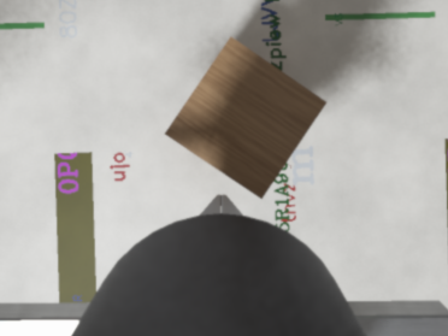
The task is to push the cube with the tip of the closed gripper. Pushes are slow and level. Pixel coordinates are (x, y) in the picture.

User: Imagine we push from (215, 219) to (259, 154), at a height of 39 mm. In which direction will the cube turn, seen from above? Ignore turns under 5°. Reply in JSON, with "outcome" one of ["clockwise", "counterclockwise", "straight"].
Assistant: {"outcome": "counterclockwise"}
